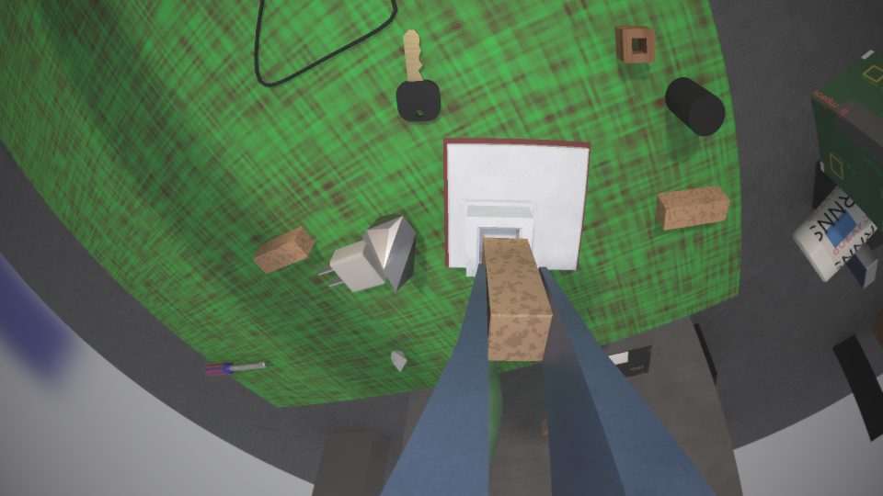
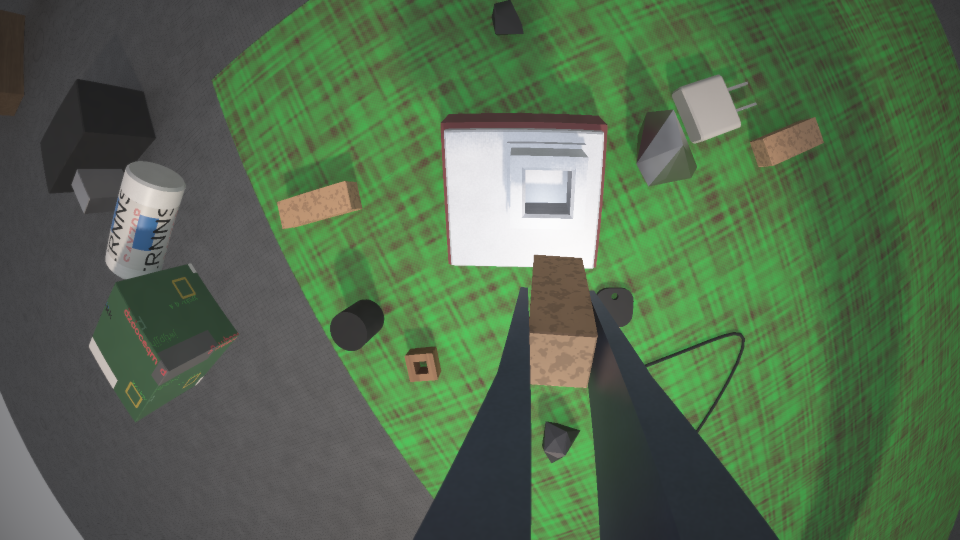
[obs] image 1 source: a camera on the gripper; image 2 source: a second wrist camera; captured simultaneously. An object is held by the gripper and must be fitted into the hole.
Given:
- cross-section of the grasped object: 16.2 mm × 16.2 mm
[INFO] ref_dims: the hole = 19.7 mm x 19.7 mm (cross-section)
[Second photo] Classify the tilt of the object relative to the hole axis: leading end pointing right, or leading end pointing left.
Right

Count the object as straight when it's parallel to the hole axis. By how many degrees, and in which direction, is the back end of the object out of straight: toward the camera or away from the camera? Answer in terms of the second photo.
3°, toward the camera

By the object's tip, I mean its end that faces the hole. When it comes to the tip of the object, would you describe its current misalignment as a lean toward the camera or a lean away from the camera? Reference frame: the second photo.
Away

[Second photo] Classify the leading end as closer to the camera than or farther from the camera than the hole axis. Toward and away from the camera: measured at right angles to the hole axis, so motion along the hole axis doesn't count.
Farther

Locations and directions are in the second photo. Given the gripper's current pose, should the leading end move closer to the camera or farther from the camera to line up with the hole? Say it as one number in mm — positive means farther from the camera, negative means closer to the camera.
-15.8

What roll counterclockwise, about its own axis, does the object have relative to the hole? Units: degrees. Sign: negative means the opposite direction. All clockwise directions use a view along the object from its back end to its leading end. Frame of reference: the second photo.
-2

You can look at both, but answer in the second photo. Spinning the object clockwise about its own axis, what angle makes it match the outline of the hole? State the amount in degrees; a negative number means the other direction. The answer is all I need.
-2
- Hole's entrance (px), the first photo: (499, 248)
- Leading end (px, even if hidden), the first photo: (503, 257)
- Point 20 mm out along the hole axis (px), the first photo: (500, 266)
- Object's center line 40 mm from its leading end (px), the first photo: (515, 324)
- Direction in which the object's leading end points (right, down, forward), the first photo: [0.06, -0.43, 0.90]
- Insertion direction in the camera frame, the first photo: [0.11, -0.39, 0.92]
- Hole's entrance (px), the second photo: (548, 193)
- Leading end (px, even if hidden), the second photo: (555, 277)
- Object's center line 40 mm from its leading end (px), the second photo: (558, 345)
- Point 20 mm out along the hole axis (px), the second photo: (551, 208)
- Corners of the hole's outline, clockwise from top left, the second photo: (525, 170), (572, 171), (570, 215), (525, 214)
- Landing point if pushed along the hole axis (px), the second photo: (548, 228)
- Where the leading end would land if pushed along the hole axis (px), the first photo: (498, 217)

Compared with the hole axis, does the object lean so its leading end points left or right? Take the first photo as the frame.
Left
